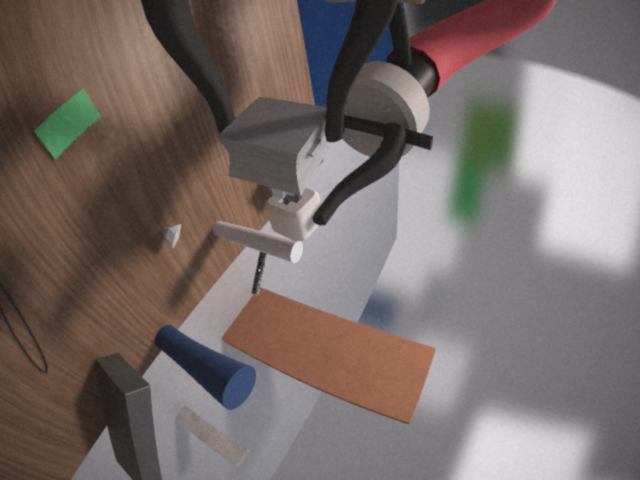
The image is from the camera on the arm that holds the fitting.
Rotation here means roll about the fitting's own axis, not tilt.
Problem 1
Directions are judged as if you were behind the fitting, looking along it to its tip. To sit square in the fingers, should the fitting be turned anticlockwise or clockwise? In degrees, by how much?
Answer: 22° anticlockwise
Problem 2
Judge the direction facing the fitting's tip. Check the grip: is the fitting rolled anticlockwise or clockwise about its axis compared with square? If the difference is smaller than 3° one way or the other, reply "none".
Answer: Anticlockwise
